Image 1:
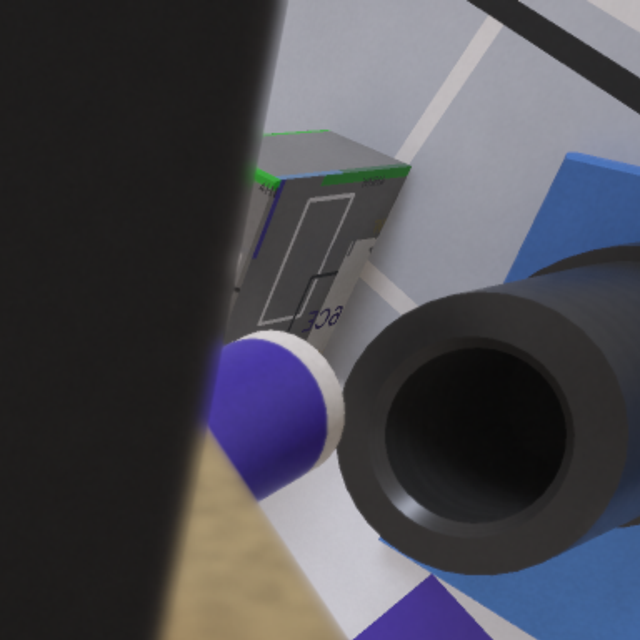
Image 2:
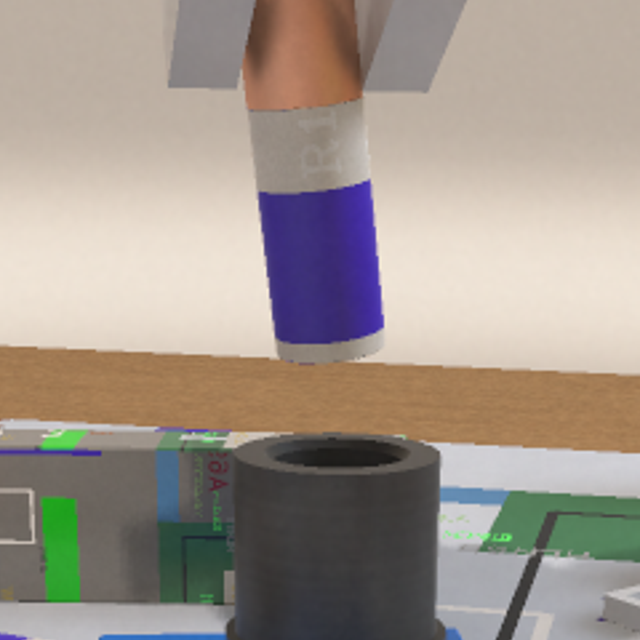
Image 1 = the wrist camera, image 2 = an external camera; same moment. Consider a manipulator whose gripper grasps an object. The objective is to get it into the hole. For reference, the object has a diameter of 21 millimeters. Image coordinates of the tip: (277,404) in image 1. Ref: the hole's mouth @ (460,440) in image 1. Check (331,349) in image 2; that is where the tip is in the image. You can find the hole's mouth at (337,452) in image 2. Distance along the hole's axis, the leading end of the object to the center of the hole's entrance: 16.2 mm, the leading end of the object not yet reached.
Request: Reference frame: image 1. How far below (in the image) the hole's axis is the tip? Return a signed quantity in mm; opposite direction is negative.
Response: -12
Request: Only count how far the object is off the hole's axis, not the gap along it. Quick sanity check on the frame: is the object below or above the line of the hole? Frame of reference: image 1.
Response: Above
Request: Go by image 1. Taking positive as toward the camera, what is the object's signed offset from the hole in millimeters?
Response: -13 mm
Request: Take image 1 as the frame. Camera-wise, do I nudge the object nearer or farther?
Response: nearer
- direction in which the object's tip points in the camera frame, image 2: [0.09, 0.90, 0.42]
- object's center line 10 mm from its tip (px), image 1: (229,429)
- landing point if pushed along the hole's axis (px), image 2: (330,433)
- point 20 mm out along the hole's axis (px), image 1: (363,473)
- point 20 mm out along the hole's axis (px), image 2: (338,342)
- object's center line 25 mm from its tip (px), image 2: (317,217)
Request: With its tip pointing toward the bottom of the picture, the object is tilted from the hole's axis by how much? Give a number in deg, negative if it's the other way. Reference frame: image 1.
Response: -9
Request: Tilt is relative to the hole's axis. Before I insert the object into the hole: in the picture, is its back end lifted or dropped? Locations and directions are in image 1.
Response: Dropped
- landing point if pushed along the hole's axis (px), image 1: (352,384)
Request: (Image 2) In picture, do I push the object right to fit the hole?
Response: Yes
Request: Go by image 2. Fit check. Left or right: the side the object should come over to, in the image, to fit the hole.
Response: Right
